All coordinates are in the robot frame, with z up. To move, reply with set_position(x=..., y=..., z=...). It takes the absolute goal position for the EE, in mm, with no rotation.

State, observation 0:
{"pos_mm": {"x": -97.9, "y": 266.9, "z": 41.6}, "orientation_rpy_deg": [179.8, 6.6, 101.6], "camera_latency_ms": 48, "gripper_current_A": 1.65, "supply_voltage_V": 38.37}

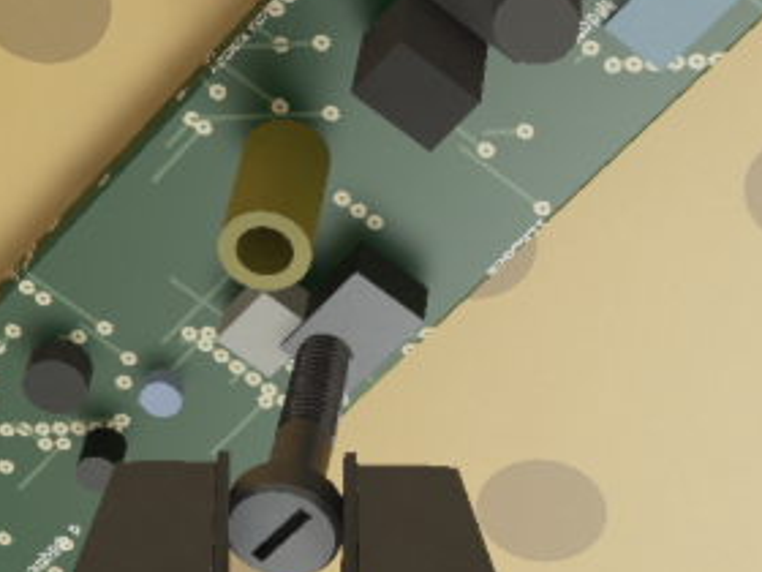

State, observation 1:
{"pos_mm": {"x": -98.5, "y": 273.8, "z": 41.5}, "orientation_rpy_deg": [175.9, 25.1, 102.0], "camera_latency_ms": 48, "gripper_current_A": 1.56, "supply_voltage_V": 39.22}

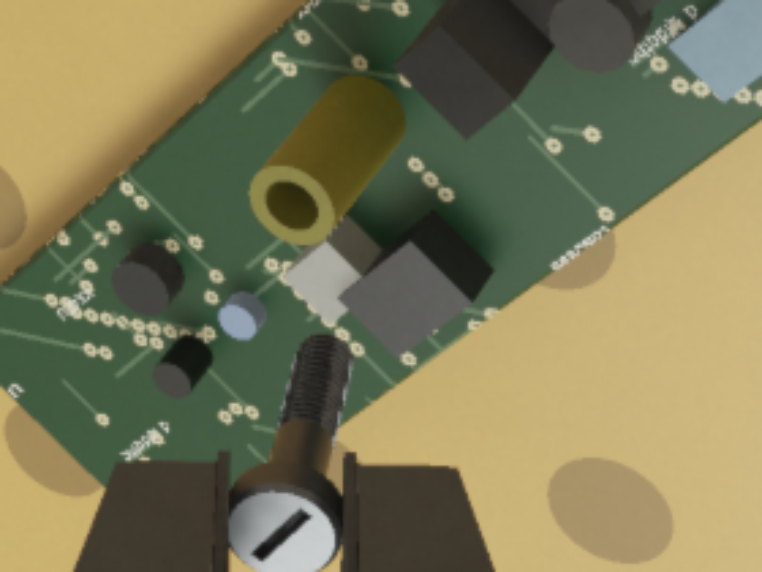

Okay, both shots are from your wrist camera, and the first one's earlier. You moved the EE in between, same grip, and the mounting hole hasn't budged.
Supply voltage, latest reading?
39.22 V
